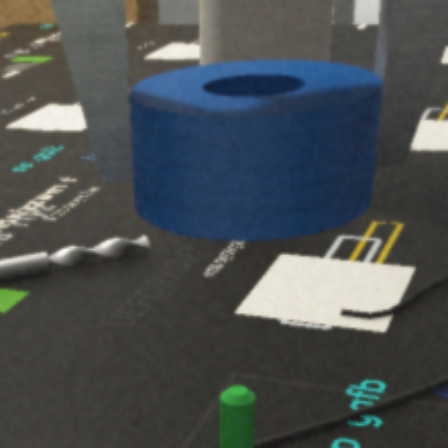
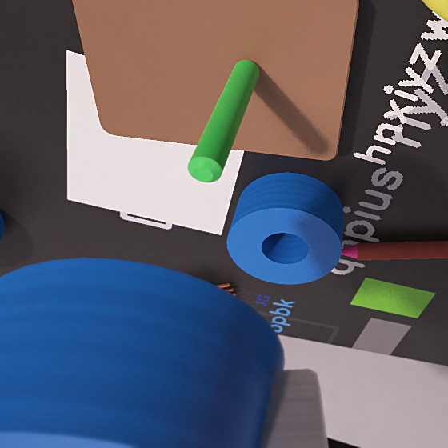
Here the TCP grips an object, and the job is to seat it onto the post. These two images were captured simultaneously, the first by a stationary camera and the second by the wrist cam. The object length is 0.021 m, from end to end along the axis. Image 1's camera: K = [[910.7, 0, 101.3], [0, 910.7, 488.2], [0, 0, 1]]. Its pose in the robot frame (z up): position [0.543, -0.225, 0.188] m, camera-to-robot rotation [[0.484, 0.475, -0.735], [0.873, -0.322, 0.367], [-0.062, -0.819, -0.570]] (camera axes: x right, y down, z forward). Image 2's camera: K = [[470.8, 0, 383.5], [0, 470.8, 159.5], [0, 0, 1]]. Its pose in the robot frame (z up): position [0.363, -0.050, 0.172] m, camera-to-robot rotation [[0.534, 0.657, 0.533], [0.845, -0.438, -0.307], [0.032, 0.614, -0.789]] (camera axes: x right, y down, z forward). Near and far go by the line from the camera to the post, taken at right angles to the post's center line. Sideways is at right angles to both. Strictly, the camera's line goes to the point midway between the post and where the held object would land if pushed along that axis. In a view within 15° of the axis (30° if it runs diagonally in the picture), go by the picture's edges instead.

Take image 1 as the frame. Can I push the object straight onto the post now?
Yes. It's lined up and straight, so slide it straight on.
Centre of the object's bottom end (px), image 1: [250, 200]
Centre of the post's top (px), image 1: [237, 390]
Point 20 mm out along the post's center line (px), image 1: [240, 305]
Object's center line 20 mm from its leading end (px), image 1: [253, 89]
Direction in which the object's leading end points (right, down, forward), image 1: [0.07, 0.82, 0.57]
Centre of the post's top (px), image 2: [202, 174]
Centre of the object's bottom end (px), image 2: [139, 351]
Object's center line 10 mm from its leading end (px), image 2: [112, 418]
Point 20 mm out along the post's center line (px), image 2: [174, 241]
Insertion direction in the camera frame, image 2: [-0.03, -0.61, 0.79]
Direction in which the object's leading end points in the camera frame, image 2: [-0.03, -0.62, 0.79]
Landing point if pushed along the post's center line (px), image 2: [210, 177]
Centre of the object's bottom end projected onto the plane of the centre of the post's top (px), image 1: [244, 392]
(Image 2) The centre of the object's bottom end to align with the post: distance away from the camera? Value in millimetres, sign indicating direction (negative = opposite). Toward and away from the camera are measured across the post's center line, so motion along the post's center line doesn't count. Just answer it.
-0.1
